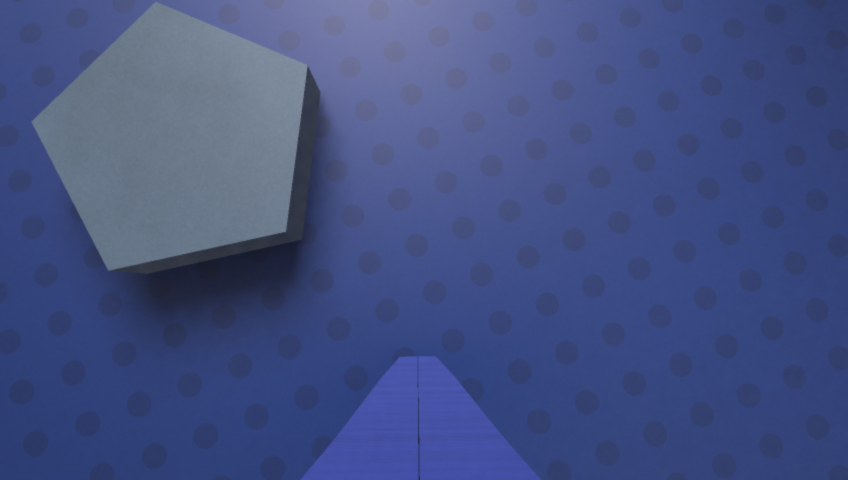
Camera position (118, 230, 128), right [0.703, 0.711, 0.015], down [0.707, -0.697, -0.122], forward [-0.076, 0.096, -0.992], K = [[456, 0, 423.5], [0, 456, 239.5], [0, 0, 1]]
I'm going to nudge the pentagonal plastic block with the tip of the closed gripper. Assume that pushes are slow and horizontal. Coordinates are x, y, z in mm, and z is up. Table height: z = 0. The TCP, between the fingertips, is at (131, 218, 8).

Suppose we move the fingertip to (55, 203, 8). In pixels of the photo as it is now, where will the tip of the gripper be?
(176, 197)

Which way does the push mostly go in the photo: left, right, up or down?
left

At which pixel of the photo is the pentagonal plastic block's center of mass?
(193, 145)

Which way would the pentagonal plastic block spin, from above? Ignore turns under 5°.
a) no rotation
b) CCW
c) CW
c
